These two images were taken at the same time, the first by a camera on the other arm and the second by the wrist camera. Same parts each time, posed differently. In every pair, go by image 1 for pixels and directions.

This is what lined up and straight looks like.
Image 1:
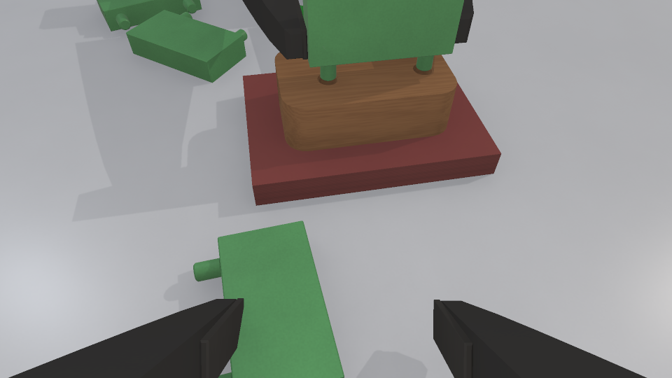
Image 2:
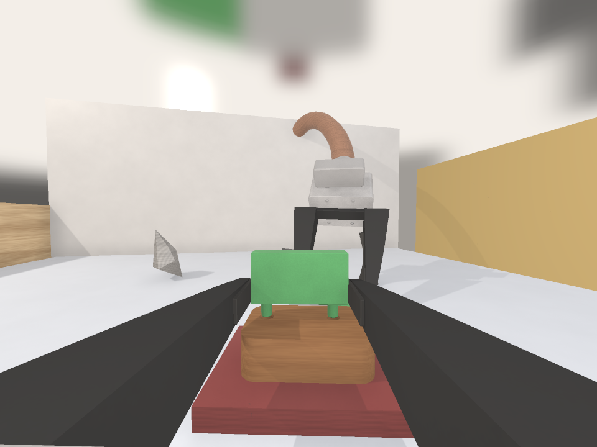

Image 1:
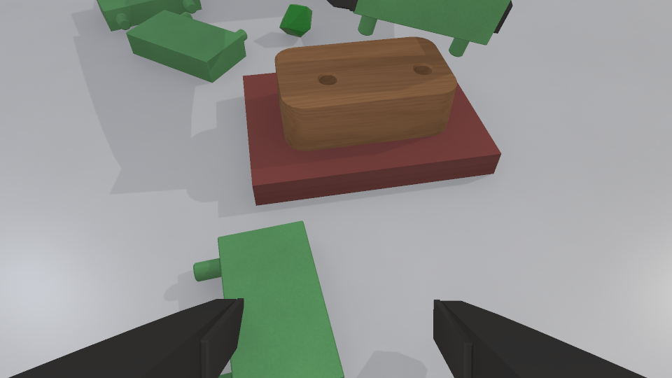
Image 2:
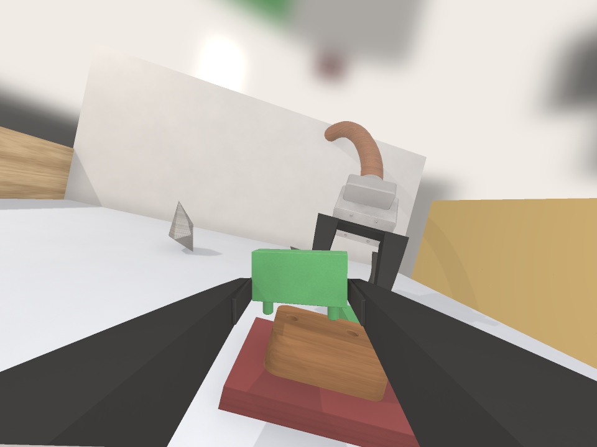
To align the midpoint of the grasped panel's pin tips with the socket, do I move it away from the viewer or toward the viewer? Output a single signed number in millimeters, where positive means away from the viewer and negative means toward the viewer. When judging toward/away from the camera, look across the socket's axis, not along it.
-15
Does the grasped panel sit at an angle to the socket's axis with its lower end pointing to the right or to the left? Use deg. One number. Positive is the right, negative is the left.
-13.4
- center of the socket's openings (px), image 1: (376, 73)
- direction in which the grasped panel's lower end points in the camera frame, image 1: [-0.25, 0.67, 0.70]
